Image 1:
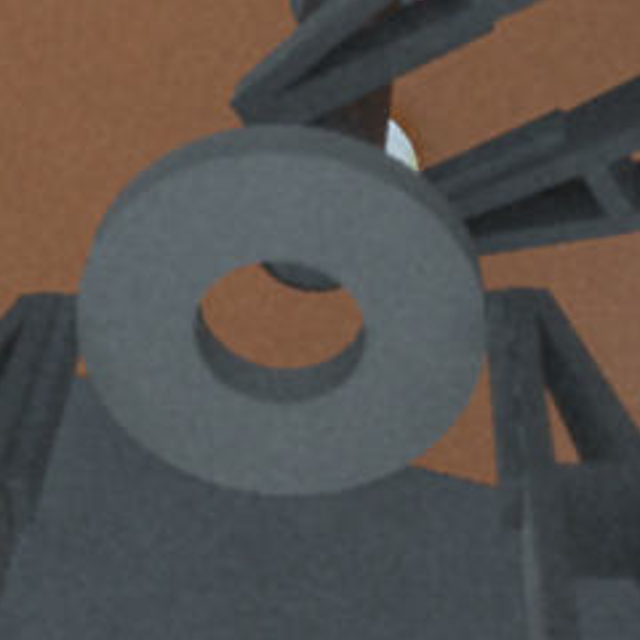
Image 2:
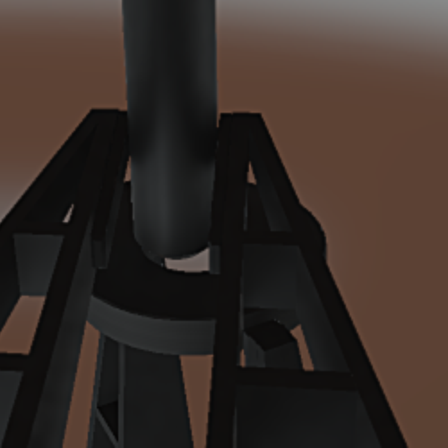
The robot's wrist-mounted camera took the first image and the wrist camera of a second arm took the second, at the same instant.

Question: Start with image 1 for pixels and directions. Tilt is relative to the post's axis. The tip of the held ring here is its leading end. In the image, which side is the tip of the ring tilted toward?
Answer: Left
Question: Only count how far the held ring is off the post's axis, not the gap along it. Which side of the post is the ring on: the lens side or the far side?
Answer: the far side
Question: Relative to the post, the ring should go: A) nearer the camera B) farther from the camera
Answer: A
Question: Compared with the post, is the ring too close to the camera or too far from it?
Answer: Too far
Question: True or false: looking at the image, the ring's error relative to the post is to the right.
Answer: False
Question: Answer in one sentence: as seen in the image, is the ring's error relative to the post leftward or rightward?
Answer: Its error is leftward.
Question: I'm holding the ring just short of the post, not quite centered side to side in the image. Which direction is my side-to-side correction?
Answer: Rightward.
